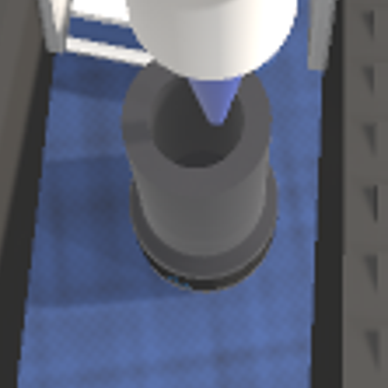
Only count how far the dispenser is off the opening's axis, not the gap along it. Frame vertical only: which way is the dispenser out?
Toward the bottom
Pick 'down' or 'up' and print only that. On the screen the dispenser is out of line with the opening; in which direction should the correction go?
up
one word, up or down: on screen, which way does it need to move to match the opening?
up
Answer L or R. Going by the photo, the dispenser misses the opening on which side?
R
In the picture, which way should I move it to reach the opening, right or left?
left
